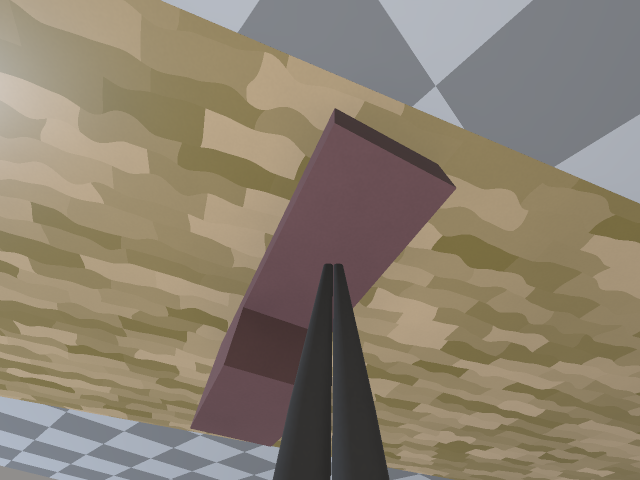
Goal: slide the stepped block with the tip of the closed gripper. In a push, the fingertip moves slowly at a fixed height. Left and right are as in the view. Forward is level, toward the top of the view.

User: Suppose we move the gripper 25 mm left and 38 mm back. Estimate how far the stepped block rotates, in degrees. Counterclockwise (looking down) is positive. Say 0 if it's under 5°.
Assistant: 0

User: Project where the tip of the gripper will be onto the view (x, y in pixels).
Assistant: (260, 349)

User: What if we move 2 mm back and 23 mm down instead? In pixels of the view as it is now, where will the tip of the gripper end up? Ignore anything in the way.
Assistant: (333, 234)

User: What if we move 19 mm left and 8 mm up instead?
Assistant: (260, 295)
